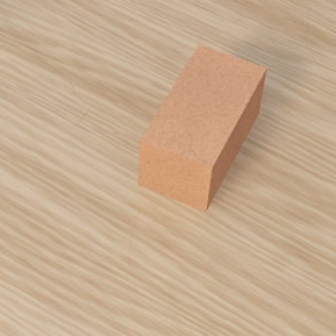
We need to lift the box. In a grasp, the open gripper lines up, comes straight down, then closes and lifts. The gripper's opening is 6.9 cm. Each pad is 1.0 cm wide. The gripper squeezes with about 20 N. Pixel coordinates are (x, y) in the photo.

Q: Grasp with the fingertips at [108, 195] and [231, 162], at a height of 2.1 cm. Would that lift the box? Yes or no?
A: No
